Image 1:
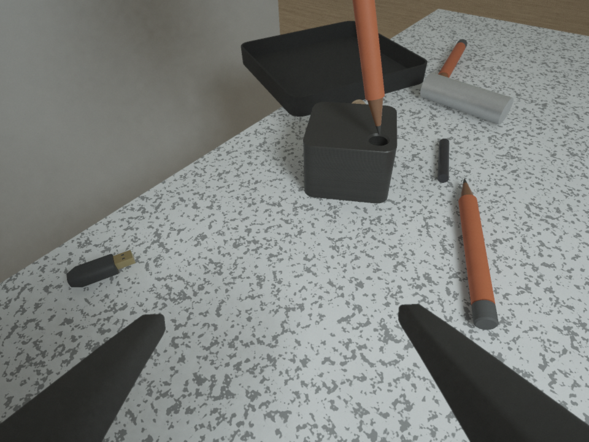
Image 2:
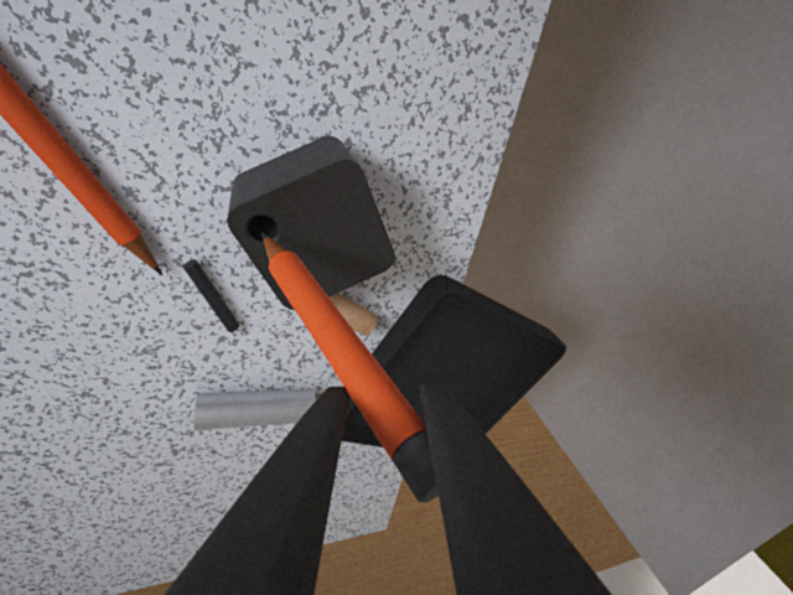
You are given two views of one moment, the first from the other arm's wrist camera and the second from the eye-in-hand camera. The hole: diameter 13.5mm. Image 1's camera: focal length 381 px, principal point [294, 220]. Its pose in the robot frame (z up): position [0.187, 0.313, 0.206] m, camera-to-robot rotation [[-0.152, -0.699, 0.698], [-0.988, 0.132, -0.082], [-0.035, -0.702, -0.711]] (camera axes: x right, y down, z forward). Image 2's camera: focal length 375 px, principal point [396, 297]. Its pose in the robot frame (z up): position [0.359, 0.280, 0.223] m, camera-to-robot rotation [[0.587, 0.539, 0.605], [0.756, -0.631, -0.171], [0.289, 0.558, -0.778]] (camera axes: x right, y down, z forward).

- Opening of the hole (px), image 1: [378, 139]
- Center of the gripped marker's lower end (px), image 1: [379, 134]
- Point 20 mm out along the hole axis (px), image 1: [382, 114]
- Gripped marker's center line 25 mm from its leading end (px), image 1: [375, 99]
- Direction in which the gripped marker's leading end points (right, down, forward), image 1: [0.22, 0.84, 0.49]
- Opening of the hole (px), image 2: [263, 230]
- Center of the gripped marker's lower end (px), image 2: [263, 233]
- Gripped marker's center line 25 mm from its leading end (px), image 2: [283, 262]
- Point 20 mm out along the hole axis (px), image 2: [263, 249]
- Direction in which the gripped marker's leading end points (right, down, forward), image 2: [-0.55, -0.59, 0.59]
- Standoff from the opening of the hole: 4.6 mm
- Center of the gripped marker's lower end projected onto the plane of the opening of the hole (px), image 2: [262, 229]
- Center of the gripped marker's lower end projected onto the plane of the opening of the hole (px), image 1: [378, 139]

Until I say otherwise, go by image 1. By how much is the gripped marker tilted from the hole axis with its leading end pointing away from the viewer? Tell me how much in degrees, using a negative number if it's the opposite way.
-12.4

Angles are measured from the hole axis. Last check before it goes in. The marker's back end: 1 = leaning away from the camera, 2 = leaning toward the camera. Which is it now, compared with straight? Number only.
1
